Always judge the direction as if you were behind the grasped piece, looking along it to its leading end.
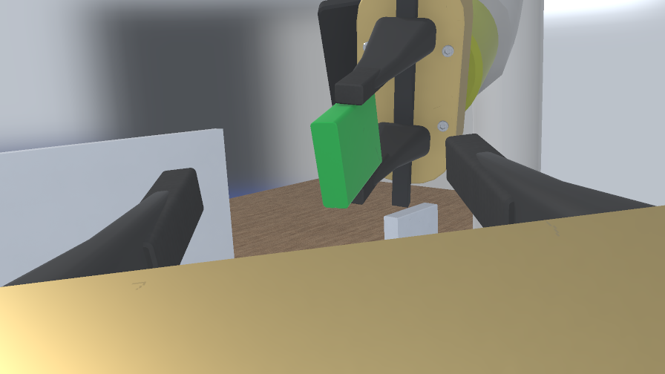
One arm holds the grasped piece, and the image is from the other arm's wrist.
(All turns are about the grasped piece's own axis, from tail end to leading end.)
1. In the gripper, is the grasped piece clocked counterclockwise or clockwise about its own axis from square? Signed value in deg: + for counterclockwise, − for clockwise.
-7

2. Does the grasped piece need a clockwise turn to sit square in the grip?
No
